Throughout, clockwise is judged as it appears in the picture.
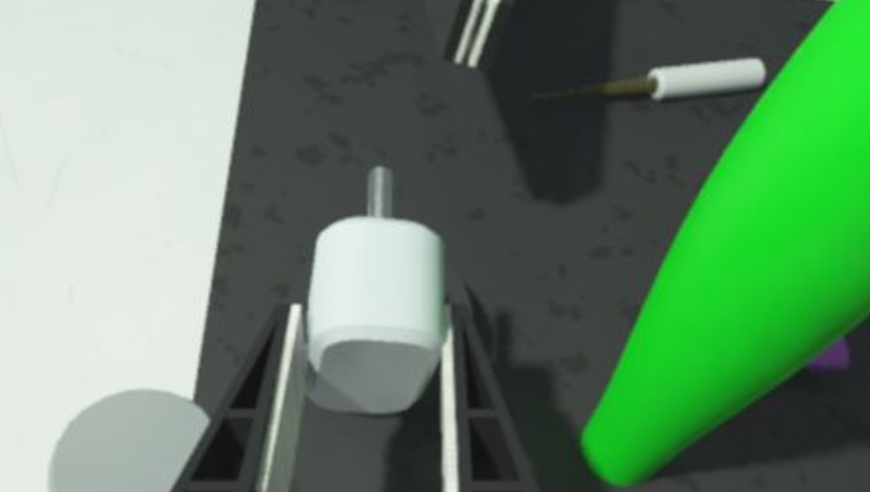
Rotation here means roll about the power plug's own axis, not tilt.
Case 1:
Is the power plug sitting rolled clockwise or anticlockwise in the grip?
Clockwise

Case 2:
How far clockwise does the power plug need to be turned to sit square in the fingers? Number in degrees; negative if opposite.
-10
